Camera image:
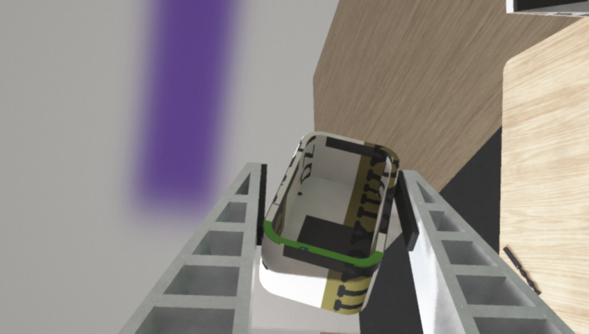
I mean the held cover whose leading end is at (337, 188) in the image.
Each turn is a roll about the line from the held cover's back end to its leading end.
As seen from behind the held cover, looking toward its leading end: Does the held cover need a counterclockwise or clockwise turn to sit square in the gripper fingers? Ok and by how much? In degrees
16 deg clockwise
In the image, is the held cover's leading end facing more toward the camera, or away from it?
Toward
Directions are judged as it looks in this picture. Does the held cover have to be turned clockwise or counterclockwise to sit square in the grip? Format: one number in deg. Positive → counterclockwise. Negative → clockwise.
16
